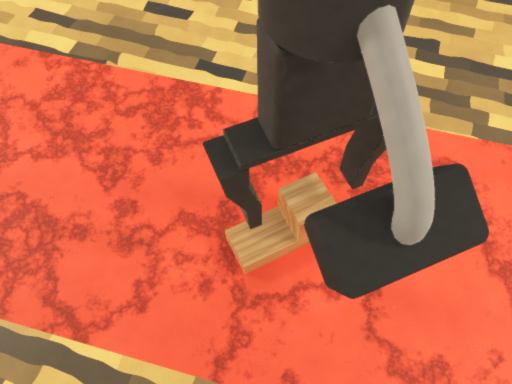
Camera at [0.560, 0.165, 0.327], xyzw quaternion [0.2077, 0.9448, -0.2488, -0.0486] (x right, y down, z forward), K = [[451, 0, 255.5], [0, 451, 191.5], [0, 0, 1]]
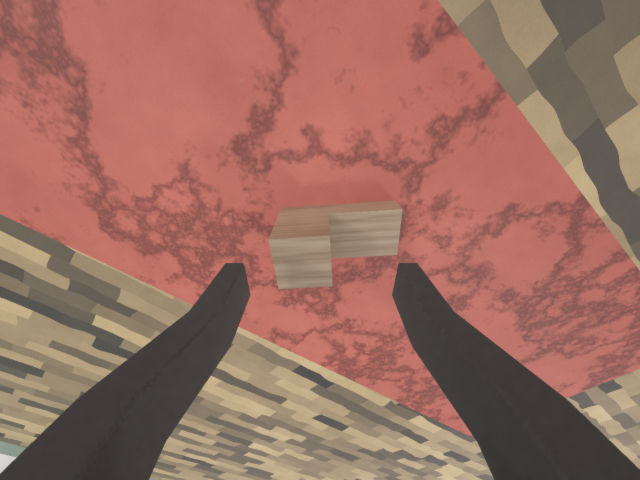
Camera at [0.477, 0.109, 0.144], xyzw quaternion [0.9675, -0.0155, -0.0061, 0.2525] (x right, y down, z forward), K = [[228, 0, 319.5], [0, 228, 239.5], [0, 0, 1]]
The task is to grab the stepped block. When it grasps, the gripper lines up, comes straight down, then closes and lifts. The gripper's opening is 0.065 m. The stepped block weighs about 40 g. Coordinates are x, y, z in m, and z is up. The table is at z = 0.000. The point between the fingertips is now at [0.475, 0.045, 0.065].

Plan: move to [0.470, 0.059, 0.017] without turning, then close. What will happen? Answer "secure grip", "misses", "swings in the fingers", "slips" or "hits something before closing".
secure grip

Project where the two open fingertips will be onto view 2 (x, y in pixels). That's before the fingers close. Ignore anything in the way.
[256, 210] and [366, 210]

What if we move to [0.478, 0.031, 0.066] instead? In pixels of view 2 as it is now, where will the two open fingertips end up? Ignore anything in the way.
[258, 303] and [396, 303]

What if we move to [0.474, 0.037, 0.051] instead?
[256, 274] and [383, 274]

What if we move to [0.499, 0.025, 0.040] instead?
[308, 278] and [420, 278]
